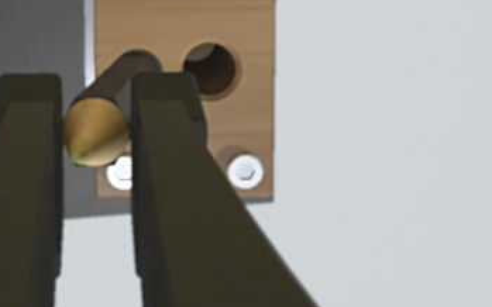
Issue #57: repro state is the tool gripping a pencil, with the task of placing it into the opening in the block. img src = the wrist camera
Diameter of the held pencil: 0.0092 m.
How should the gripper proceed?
Tilt the pencil's tail end 6° to the right and 4° toward the bottom of the picture, pivoting on its leading end. Shift the pencil 0.0138 m to the right and 0.0016 m toward the bottom of the picture. Then push it straight in.
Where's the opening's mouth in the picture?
(209, 69)
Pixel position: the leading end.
(138, 74)
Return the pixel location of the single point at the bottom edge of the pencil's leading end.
(138, 94)
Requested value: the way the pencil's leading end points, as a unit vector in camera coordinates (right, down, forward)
[0.11, -0.06, 0.99]
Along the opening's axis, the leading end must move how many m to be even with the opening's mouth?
Hard to tell when looking along the axis: roughly 0.0110 to 0.0340 m. A side view would settle it.
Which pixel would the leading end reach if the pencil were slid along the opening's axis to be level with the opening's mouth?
(136, 61)
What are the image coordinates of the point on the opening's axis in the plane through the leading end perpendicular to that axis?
(216, 83)
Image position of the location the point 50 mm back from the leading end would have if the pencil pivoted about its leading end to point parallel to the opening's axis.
(147, 137)
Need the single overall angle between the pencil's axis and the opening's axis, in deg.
7°
